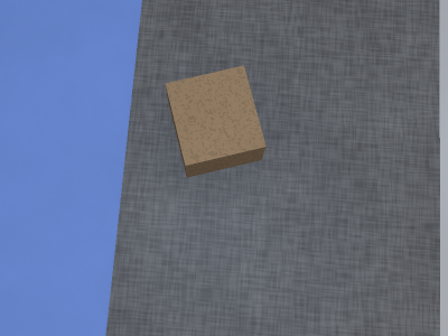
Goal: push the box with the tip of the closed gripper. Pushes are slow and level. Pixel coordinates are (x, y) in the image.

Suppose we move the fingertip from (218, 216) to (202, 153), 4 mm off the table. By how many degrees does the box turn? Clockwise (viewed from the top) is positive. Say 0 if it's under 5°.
18
